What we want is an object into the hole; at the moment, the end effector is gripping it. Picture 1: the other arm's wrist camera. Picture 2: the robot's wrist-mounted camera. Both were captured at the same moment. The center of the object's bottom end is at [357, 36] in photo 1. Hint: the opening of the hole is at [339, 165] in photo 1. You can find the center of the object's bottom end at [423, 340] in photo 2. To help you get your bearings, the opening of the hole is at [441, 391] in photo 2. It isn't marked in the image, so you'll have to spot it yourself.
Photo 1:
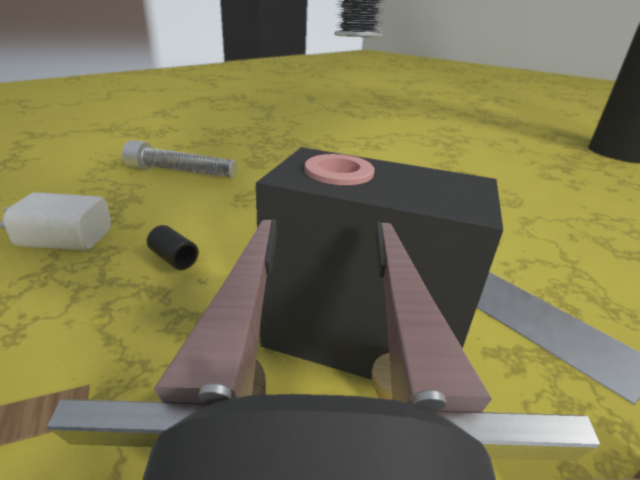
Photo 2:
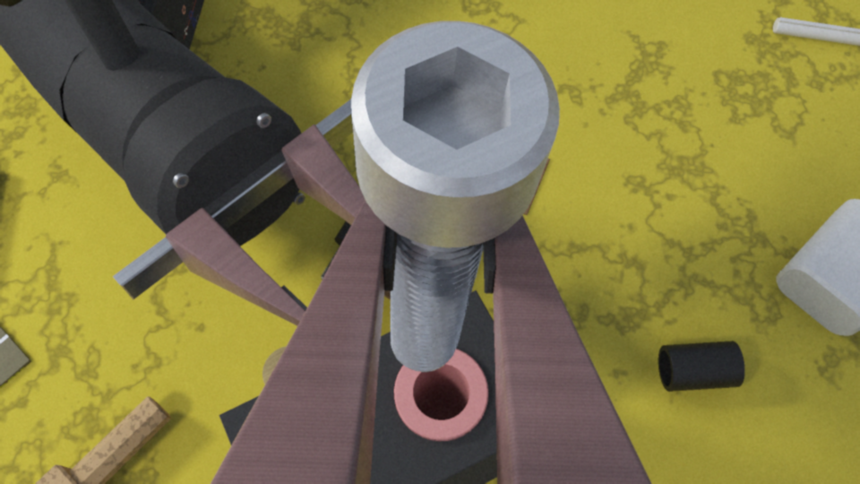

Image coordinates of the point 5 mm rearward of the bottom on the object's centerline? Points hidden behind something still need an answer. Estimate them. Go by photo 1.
[359, 18]
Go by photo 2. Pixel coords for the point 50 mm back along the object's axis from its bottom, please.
[434, 259]
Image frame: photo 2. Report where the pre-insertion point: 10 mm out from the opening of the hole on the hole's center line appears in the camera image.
[441, 383]
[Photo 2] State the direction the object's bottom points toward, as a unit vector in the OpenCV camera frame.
[-0.05, 0.40, 0.91]
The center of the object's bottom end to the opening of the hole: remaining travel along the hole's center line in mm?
45 mm
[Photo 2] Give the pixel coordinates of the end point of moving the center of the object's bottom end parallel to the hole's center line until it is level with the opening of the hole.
[424, 385]
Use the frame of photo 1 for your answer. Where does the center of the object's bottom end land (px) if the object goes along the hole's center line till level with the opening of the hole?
[345, 169]
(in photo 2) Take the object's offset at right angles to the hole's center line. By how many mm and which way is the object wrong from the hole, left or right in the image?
5 mm left
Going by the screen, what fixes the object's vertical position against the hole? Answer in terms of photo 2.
Bring it lower
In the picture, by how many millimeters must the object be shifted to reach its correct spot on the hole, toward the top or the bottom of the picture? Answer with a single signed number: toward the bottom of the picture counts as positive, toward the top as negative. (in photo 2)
+2 mm
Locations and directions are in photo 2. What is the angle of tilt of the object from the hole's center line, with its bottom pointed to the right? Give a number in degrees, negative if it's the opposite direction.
-2.8
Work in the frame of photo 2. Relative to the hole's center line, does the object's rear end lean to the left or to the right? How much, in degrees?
right, 2.8°
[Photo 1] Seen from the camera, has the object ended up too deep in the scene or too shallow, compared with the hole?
Too shallow
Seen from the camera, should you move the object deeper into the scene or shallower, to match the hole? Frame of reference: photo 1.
Deeper
